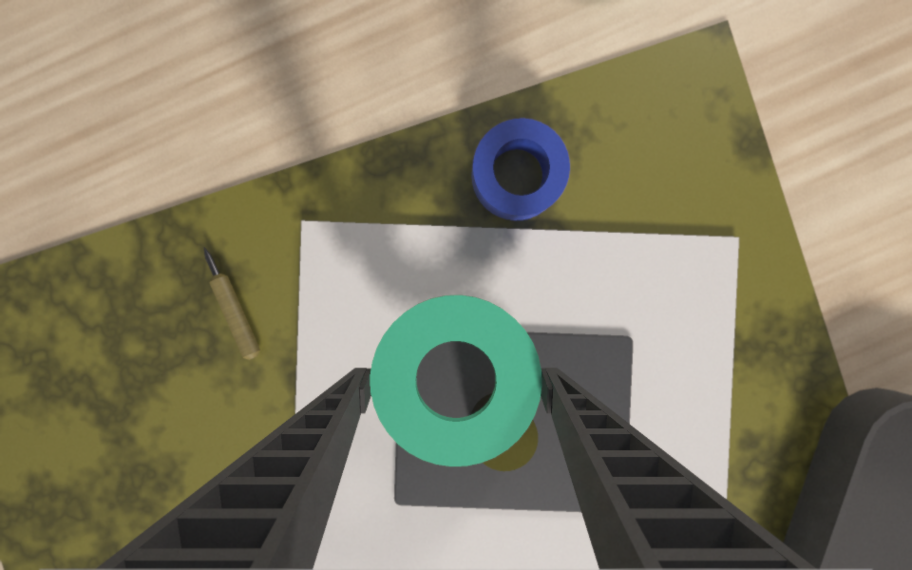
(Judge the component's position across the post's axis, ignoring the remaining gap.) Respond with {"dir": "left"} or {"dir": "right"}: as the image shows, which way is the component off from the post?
{"dir": "left"}
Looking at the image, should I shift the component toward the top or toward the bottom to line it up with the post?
Shift it toward the bottom of the image.
